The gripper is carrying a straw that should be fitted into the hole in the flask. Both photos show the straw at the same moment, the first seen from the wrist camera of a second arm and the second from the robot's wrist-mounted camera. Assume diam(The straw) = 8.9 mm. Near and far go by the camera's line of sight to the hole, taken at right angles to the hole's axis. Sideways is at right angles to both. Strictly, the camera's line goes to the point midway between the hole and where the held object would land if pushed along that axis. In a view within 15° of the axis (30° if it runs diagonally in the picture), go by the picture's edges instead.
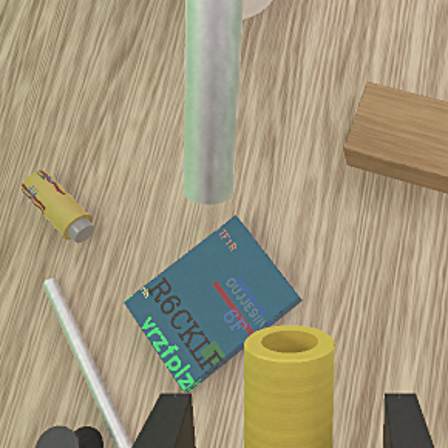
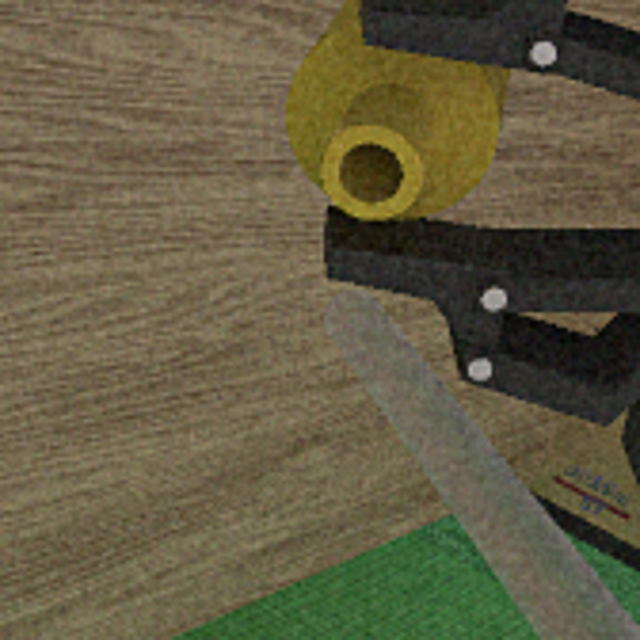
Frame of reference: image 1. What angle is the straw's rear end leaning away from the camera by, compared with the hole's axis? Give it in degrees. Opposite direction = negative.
-20
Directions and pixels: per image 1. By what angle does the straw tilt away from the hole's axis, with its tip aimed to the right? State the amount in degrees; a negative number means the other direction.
-3
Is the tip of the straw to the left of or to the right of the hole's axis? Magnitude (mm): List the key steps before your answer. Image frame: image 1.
Tip at [208, 191], hole at [289, 341]
Gap along the axis ≈ 29.3 mm
Pushed straight in, it lands at [209, 345]
Its miss has a component of 80.3 px to the left
Scale that way ≈ 5.34 px/mm
Offset = 80.3 / 5.34 = 15.0 mm
Answer: left, 15.0 mm
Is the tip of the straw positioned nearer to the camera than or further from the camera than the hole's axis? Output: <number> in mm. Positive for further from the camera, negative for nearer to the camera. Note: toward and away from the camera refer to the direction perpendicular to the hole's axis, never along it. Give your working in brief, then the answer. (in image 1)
Image 1: tip at [208, 191], hole at [289, 341]
Image 2: tip at [351, 315], hole at [370, 173]
Let g be the gap along the axis, d the offset away from image 1's camera, and s the offset to the right in image 1
s ≈ -15.0 mm
In image 1 it looks 26.2 mm out along the axis: 0.92 g + 0.39 d + 0.02 s = 26.2
In image 2 it looks 6.1 mm across the axis (right is positive): -0.94 d - 0.33 s = 6.1
Solving: g = 29.3 mm, d = -1.2 mm
Answer: -1.2
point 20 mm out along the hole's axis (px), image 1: [290, 239]
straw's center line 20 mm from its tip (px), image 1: [211, 88]
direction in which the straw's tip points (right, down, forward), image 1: [-0.11, 0.87, 0.47]
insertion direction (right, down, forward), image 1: [-0.02, 0.99, 0.15]
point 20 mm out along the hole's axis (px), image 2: [355, 208]
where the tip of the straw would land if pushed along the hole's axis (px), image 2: [374, 255]
